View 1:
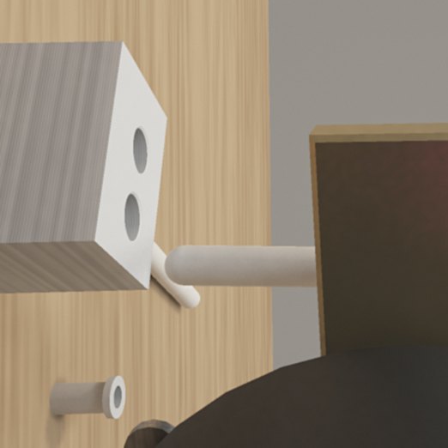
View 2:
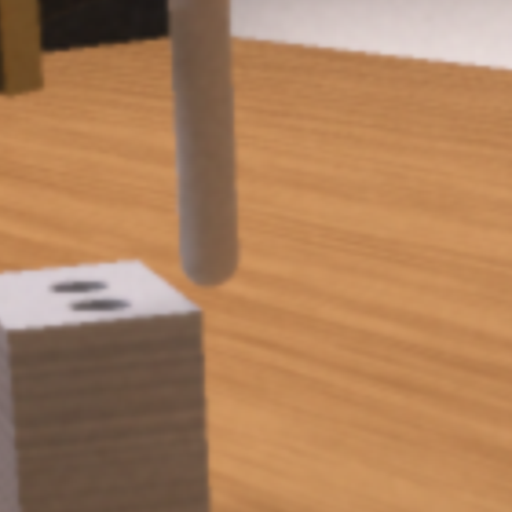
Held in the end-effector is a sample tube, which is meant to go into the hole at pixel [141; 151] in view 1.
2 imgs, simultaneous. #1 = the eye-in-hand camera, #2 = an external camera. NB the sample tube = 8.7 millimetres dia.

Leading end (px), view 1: (165, 265)
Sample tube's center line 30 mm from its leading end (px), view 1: (305, 267)
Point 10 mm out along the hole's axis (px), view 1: (190, 149)
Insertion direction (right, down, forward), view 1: [-1.00, 0.02, -0.02]
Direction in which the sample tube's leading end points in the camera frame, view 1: [-1.00, -0.01, 0.00]
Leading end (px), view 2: (210, 286)
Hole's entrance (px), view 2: (79, 285)
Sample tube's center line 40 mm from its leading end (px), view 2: (199, 11)
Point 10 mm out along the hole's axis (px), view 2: (75, 221)
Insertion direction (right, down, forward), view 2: [0.05, 0.94, 0.33]
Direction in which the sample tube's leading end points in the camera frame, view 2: [0.05, 0.93, 0.37]
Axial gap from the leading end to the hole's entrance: 2.0 mm
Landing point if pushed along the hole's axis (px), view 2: (211, 299)
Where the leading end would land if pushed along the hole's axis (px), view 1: (156, 265)
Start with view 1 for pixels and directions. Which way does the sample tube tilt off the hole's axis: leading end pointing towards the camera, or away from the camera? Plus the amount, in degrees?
Away, 2 deg
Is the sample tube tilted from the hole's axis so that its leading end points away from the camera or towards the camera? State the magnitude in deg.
Away, 2 deg
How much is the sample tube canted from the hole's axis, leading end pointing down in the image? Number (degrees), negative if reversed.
-2
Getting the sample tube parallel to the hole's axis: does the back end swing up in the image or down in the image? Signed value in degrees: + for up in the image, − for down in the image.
2
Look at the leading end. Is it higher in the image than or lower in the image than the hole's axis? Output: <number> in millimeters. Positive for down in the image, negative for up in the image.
24.0
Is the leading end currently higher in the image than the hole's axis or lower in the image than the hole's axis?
Lower
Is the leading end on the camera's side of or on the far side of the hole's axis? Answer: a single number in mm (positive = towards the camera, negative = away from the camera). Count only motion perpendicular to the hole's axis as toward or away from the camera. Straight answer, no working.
-6.9
